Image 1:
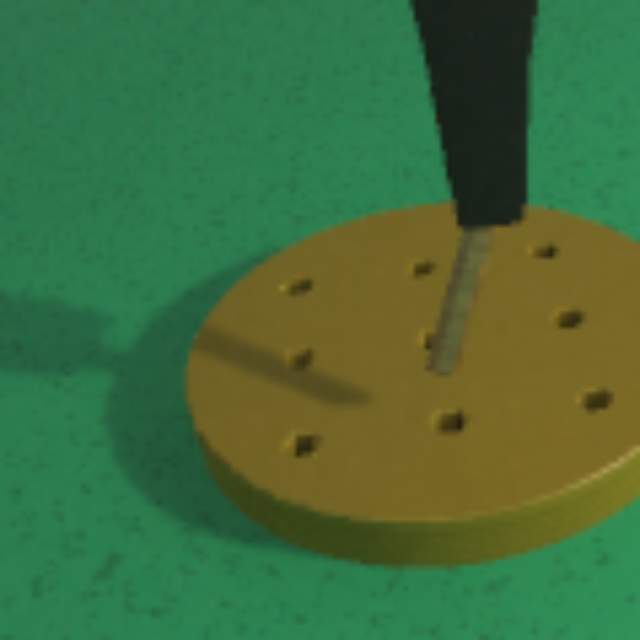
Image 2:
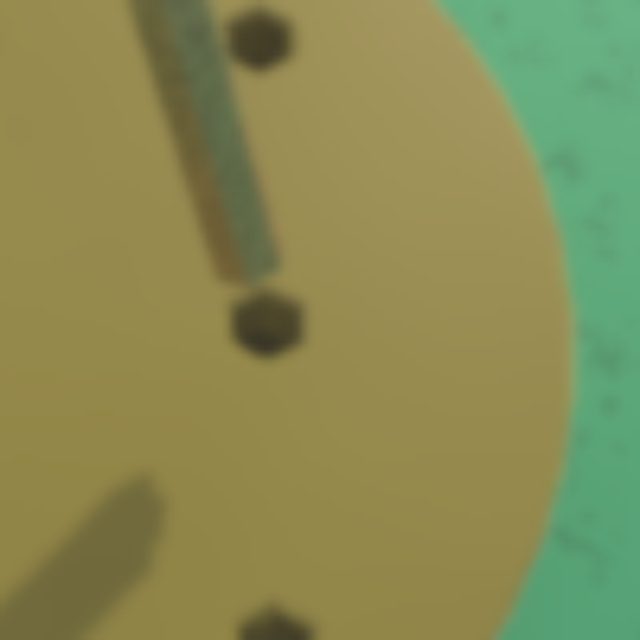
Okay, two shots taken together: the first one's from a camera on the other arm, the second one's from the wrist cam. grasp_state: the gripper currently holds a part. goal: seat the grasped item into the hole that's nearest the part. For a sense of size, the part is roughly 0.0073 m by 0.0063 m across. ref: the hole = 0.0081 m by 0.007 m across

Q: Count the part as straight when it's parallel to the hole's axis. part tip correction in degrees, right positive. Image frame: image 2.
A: -20

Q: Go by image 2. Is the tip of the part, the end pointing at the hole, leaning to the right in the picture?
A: Yes

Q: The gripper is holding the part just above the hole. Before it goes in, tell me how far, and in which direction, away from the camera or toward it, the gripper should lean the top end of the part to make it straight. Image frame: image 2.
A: 20 degrees, toward the camera

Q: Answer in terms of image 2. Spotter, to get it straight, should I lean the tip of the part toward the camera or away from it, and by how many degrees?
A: Away from the camera, 20°

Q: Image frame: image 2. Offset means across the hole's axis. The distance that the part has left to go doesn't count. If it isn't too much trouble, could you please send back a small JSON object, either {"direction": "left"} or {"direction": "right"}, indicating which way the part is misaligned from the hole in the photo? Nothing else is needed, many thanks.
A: {"direction": "left"}

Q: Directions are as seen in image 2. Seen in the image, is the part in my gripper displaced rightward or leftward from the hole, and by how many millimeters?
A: Leftward, 2.4 mm

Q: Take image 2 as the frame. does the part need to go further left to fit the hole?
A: no
